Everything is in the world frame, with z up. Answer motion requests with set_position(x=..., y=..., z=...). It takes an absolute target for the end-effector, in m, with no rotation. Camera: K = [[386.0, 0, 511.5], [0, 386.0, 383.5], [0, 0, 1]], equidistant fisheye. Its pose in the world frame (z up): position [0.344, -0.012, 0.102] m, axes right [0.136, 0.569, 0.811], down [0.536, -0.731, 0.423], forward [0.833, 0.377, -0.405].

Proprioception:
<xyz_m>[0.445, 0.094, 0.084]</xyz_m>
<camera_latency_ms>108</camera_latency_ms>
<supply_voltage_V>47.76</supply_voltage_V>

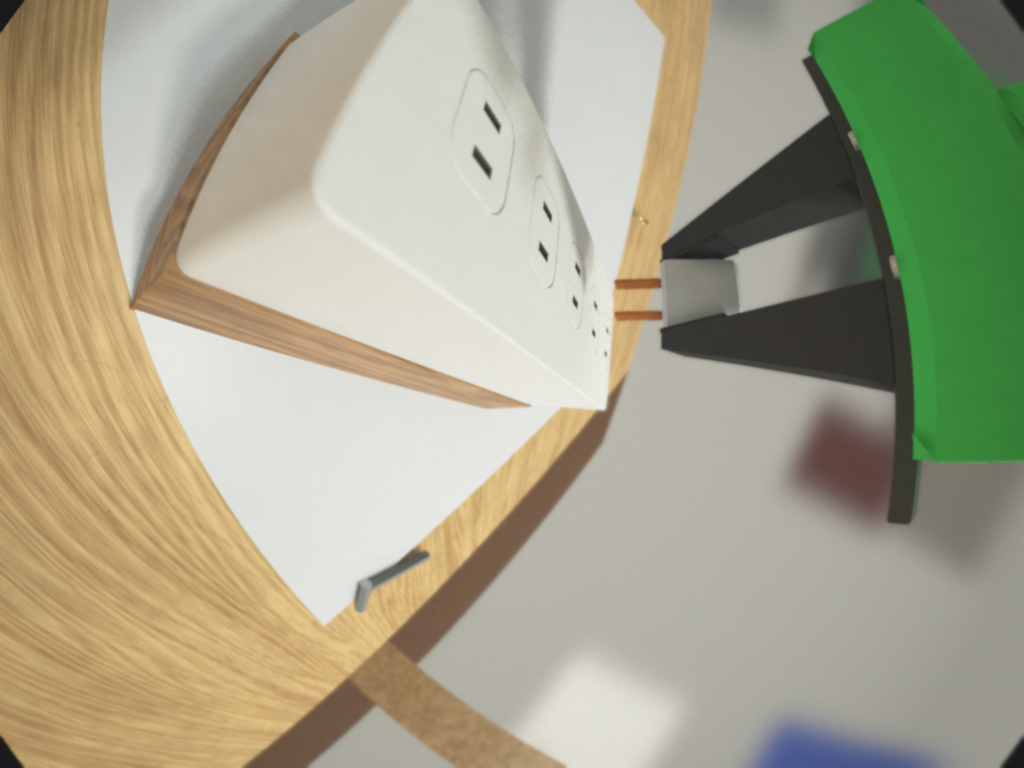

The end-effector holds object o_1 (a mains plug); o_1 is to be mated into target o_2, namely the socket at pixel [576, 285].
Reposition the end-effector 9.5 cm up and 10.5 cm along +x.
set_position(x=0.550, y=0.094, z=0.179)
